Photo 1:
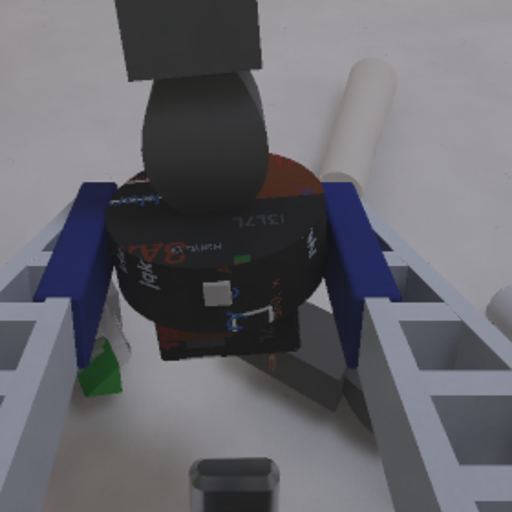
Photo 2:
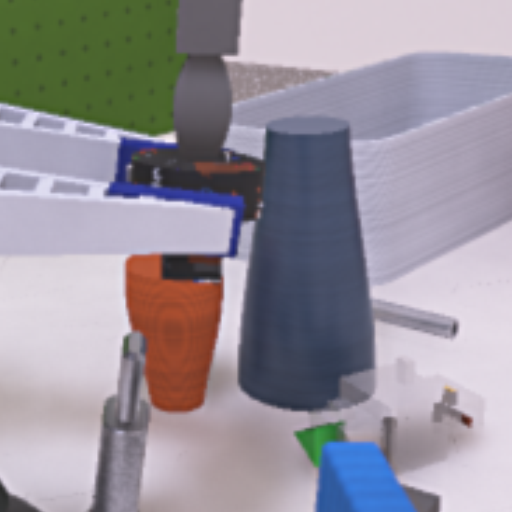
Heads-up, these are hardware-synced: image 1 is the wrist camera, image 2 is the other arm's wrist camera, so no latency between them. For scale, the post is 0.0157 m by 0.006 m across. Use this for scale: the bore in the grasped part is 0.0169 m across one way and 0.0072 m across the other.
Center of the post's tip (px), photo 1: (234, 467)
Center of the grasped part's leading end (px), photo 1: (229, 324)
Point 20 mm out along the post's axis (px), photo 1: (235, 377)
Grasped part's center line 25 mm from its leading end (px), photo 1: (215, 208)
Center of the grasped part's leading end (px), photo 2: (190, 269)
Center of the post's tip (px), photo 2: (135, 341)
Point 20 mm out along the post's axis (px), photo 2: (144, 266)
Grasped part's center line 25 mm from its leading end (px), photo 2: (197, 166)
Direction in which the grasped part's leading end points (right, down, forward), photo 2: [-0.03, 0.97, 0.22]
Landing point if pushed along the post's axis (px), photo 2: (179, 346)
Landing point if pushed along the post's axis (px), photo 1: (229, 410)
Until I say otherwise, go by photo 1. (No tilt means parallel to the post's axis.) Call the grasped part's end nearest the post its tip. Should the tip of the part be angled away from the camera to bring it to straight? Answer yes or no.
no
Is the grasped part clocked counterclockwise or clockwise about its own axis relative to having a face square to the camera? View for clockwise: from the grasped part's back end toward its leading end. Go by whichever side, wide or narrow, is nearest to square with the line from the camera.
Clockwise
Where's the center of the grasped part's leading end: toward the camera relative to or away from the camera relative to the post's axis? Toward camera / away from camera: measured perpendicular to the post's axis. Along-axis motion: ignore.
Away
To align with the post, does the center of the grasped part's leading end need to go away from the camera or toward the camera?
Toward
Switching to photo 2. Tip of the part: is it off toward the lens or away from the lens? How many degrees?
Toward the lens, 6°
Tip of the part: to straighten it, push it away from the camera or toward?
Away
